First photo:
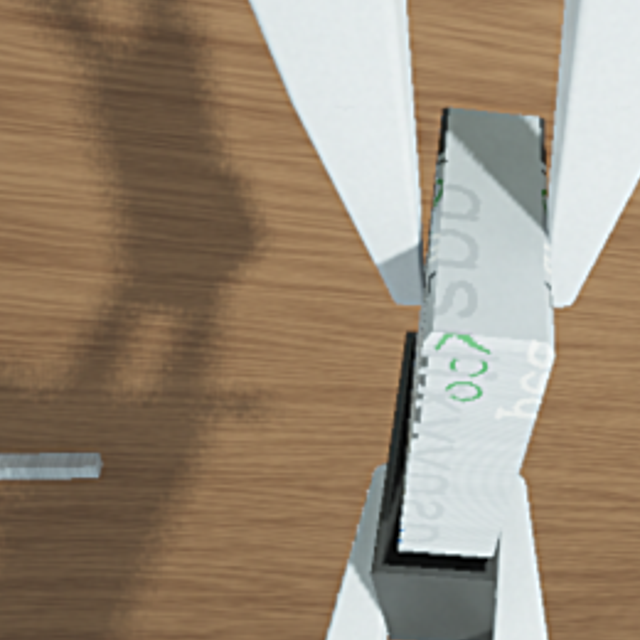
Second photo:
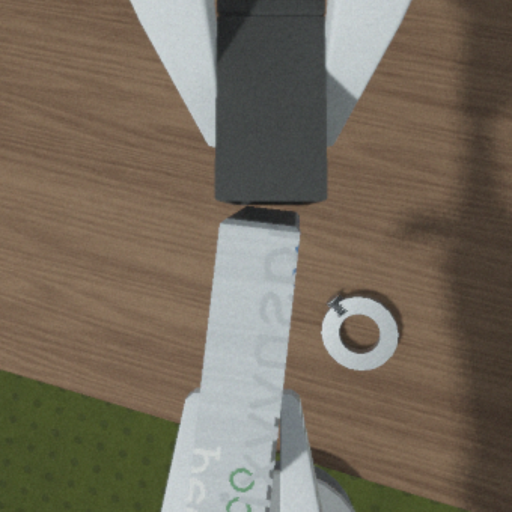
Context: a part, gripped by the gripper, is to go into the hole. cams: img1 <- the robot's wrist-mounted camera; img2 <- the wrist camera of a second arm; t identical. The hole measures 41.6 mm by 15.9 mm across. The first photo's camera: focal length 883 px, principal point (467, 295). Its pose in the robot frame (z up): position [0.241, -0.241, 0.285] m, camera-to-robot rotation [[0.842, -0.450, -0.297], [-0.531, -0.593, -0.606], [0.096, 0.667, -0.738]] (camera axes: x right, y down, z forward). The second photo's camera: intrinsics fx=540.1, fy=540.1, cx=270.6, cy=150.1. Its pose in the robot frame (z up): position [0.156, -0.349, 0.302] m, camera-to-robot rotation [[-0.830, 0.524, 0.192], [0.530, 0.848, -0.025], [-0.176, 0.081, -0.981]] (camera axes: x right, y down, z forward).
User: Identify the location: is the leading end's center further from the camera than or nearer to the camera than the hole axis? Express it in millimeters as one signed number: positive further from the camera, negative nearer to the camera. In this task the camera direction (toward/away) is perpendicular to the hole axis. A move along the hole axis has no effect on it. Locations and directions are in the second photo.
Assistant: -0.3
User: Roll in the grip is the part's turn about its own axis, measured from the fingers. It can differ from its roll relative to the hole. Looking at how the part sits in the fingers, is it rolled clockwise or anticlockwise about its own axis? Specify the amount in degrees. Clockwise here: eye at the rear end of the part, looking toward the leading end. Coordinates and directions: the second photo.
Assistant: 1° clockwise
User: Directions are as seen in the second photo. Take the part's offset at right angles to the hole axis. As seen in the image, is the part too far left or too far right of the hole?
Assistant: Too far left
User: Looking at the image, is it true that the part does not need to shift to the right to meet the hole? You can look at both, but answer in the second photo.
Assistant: No
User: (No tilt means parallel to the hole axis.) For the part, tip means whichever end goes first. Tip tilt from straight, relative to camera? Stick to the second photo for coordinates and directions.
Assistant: 5° toward the camera.
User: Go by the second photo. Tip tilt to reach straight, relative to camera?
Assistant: 5° away from the camera.
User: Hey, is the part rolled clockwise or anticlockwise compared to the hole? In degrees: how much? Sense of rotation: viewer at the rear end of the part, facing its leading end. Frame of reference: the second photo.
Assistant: 3° anticlockwise
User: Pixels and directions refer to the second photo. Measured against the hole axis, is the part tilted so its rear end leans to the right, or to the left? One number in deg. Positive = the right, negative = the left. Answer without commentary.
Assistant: -6
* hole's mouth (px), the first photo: (446, 444)
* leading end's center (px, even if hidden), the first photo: (451, 440)
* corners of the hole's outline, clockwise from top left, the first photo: (413, 337), (501, 342), (486, 572), (381, 565)
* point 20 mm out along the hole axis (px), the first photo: (442, 382)
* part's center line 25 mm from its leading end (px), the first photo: (467, 348)
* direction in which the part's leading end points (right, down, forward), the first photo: [-0.11, 0.65, 0.76]
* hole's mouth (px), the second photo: (271, 203)
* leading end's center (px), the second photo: (267, 214)
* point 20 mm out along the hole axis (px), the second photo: (271, 302)
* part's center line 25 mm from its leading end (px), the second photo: (253, 335)
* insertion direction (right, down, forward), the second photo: [0.00, -0.99, 0.12]
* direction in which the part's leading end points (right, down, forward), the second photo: [0.11, -0.99, 0.04]
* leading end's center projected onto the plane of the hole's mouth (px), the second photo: (267, 203)
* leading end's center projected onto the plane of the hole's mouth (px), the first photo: (451, 446)
